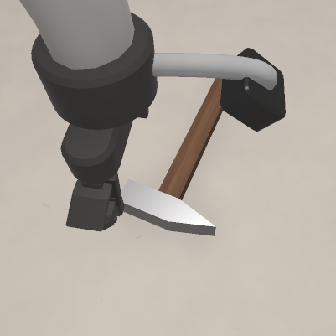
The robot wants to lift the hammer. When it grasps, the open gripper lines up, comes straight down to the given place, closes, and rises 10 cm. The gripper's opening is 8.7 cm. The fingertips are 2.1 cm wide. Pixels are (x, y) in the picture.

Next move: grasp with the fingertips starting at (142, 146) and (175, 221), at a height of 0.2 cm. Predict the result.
A finger hits the hammer on the way in.
